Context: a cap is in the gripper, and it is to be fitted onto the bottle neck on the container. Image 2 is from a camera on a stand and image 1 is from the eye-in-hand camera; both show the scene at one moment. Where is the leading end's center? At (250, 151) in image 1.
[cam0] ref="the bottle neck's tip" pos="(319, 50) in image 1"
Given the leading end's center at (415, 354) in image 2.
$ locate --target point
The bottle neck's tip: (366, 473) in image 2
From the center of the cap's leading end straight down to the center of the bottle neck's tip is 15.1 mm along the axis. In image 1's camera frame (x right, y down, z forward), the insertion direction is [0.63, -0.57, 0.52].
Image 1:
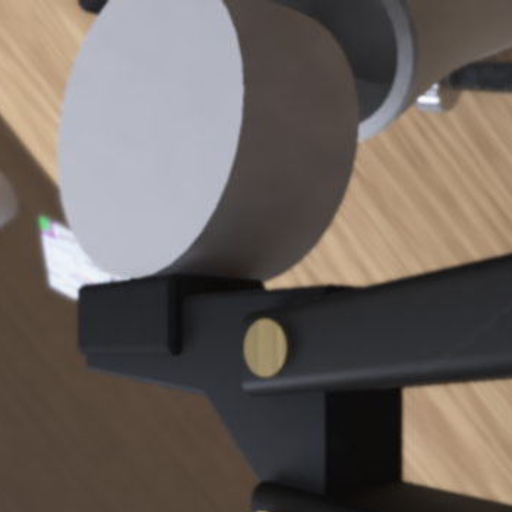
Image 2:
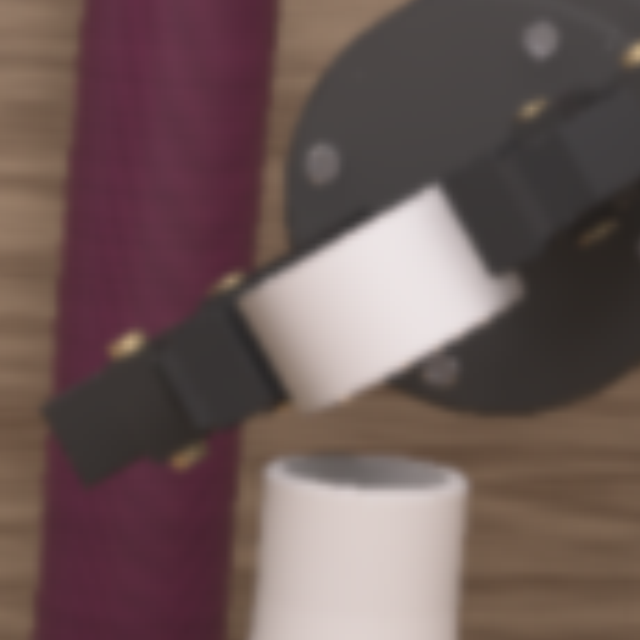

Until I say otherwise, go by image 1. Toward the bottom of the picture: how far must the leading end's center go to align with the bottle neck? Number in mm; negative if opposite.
-4.5

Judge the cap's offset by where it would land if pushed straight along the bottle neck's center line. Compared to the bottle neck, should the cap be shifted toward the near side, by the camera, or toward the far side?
Toward the near side, 3.3 mm.

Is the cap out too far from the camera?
Yes
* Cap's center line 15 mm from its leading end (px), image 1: (143, 128)
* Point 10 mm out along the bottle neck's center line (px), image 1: (271, 84)
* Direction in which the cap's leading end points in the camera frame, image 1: [0.79, 0.00, 0.62]
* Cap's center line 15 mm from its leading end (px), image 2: (351, 243)
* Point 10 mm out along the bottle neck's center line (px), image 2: (372, 390)
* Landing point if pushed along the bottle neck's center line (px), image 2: (405, 481)
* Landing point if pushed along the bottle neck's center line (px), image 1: (321, 96)
